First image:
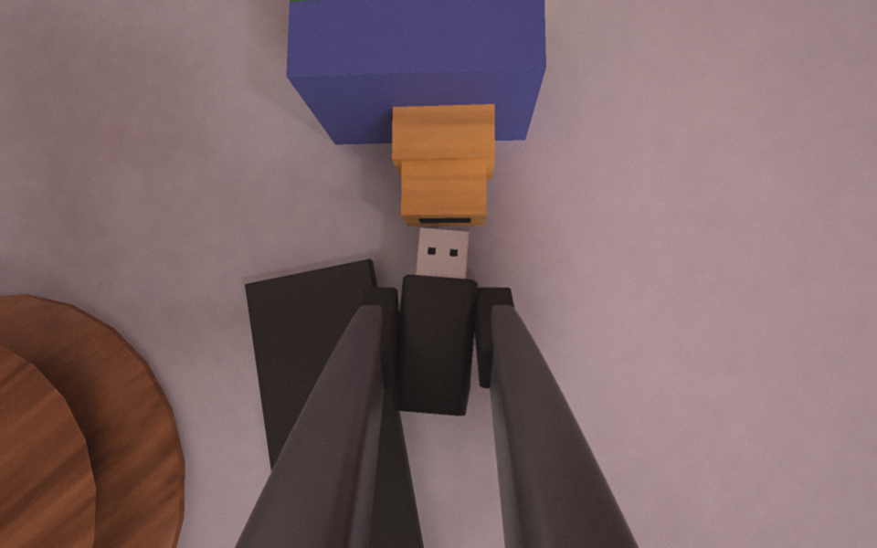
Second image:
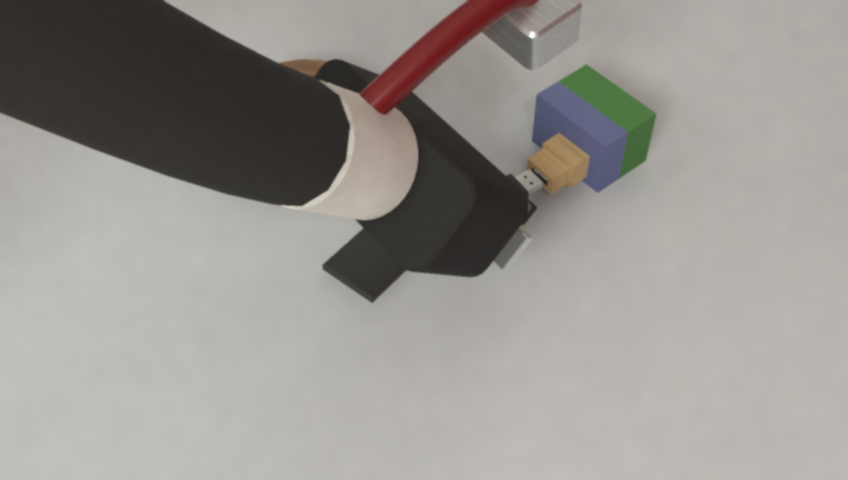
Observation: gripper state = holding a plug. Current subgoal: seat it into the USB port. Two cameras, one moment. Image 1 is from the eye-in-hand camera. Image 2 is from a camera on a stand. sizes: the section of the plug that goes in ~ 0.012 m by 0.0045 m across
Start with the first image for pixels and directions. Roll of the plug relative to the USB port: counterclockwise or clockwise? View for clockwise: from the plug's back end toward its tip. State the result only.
Clockwise
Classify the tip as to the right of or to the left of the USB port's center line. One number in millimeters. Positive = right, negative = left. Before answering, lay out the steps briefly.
Tip at [444, 230], USB port at [444, 220]
Gap along the axis ≈ 2.6 mm
Pushed straight in, it lands at [444, 220]
Its miss has a component of 0.5 px left
Scale that way ≈ 4.06 px/mm
Offset = 0.5 / 4.06 = 0.1 mm
So: -0.1
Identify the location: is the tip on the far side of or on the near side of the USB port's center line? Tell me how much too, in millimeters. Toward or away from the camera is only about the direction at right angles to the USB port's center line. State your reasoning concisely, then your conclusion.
The first image: tip at [444, 230], USB port at [444, 220]
The second image: tip at [535, 178], USB port at [539, 176]
Let g be the gap along the axis, d the offset away from the first image's camera, and s the offset to the right in the first image
s ≈ -0.1 mm
In the first image it looks 2.5 mm out along the axis: 0.97 g + 0.23 d = 2.5
In the second image it looks -0.2 mm across the axis (down is positive): 0.49 d + 0.87 s = -0.2
Solving: g = 2.6 mm, d = -0.2 mm
So: Near side, 0.2 mm
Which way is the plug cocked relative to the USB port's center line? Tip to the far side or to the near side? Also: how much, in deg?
Far side, 1°
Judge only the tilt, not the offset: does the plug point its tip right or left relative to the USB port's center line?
Right
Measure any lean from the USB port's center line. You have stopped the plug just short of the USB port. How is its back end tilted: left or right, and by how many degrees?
Left, 5°
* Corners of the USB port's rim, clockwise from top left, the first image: [418, 218], [470, 217], [470, 222], [420, 223]
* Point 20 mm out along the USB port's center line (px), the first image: [444, 301]
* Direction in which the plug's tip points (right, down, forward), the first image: [0.08, -0.99, 0.13]
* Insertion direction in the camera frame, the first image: [0.00, -0.99, 0.12]
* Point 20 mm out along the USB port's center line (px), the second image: [512, 193]
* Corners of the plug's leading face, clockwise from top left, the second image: [529, 168], [543, 182], [542, 188], [528, 174]
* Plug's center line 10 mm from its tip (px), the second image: [521, 185]
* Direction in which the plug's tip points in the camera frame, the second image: [0.82, -0.44, 0.37]
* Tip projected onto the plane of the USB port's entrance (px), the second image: [539, 176]
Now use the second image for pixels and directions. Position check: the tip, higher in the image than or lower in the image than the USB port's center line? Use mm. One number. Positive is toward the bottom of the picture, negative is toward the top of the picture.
-0.2
